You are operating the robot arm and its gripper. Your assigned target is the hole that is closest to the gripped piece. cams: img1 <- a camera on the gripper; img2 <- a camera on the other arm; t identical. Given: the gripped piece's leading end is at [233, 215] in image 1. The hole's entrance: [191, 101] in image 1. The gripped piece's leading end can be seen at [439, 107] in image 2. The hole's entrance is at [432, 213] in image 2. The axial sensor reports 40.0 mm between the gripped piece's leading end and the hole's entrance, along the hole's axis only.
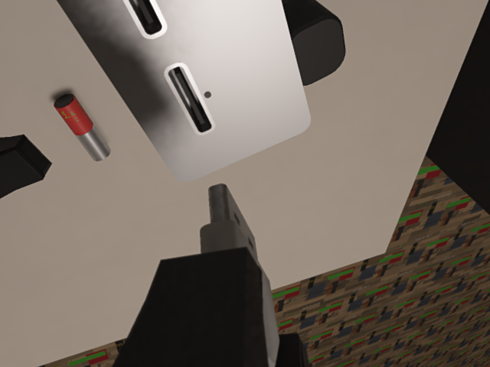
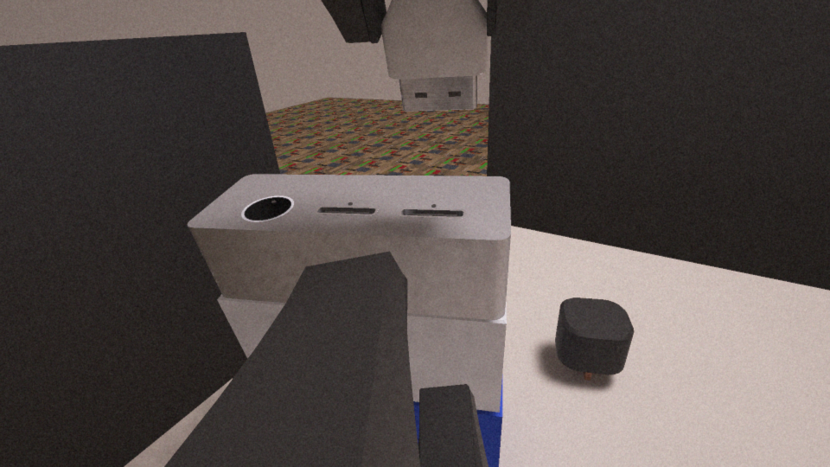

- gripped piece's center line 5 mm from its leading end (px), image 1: [235, 233]
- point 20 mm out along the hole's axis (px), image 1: [206, 146]
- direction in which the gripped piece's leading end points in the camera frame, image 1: [-0.11, -0.74, 0.66]
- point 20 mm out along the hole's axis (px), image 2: [428, 164]
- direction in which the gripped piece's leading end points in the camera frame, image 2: [0.12, 0.71, 0.70]
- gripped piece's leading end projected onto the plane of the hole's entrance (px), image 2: [444, 213]
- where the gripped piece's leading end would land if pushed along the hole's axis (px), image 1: [197, 113]
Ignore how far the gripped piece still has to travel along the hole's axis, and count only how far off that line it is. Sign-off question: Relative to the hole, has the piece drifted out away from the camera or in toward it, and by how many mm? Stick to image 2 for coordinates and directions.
In toward the camera, 0.8 mm
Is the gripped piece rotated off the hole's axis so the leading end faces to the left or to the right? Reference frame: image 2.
right
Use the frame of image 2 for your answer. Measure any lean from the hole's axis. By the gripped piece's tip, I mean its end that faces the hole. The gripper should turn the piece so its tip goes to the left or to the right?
So the tip goes to the left.
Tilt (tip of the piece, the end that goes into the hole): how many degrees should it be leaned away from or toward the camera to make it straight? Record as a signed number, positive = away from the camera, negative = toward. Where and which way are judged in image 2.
-10°
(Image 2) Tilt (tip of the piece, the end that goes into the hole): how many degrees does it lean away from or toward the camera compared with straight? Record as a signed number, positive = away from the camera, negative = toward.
10°
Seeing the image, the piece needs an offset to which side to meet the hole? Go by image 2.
The left
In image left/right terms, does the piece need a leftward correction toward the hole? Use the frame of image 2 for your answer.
Yes
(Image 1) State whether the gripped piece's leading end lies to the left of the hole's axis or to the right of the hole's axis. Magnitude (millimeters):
0.5 mm right
